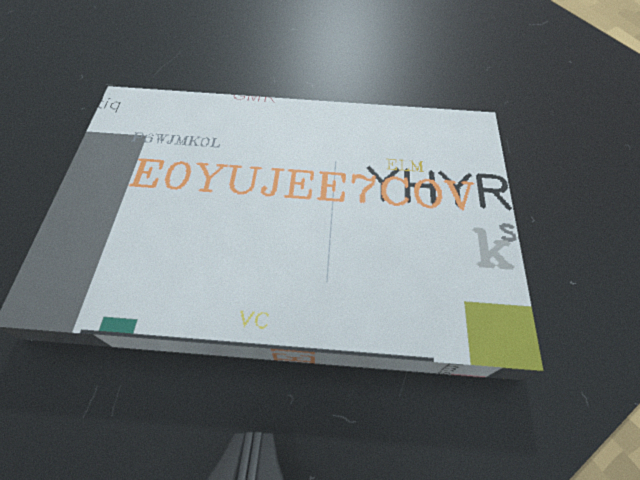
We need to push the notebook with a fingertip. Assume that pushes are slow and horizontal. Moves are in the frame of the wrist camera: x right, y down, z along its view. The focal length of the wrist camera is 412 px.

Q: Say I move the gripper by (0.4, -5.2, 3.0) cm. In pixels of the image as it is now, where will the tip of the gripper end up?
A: (282, 234)

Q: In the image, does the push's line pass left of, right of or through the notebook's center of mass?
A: Through it

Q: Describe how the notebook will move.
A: It slides along with almost no turn.
